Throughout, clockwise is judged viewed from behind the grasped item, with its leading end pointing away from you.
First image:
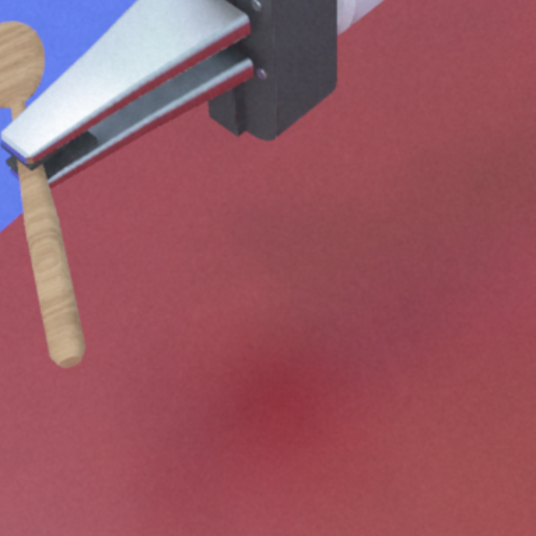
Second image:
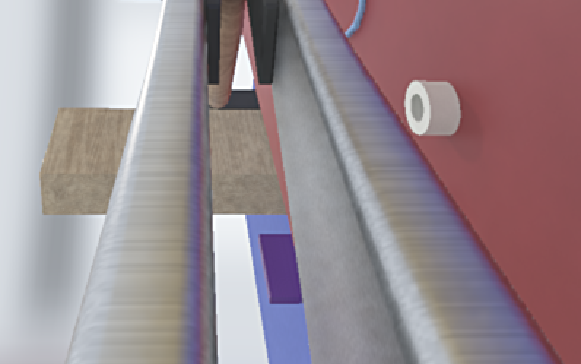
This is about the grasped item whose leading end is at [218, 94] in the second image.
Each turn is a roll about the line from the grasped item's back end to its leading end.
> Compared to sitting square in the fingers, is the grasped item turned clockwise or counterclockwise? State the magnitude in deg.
Clockwise, 16.9°

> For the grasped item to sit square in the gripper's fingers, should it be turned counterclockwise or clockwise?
Counterclockwise
